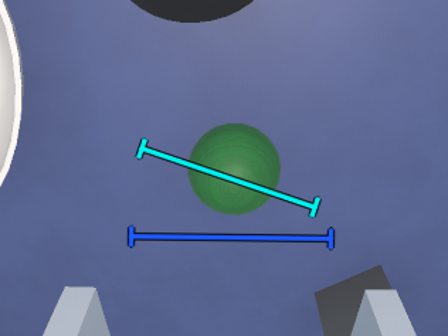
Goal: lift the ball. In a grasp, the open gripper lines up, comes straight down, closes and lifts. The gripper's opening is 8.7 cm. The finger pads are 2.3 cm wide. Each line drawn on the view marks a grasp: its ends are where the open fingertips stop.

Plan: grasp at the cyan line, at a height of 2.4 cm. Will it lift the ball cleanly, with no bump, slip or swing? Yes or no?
Yes
